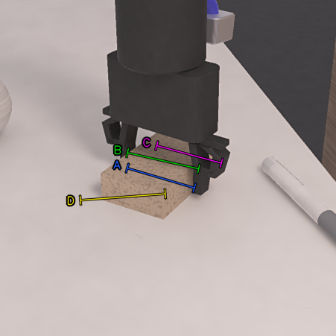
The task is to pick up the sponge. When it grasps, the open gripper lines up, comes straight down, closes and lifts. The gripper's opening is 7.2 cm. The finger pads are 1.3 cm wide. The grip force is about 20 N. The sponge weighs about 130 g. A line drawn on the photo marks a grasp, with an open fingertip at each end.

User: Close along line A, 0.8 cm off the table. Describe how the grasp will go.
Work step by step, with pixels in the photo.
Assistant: Open fingertips: [127, 168] and [194, 187]
Way in: clear.
The fingers overlap it by 1.9 cm from their tips.
Width at the pads: 6.2 cm
Once gripped, the pads press on it head-on.
Weight: about 130 g
Center of mass: [160, 172], 0.2 cm horizontally from the middle of where it's gripped
The pads can hold that.
Answer: It's held firmly, and lifts cleanly.
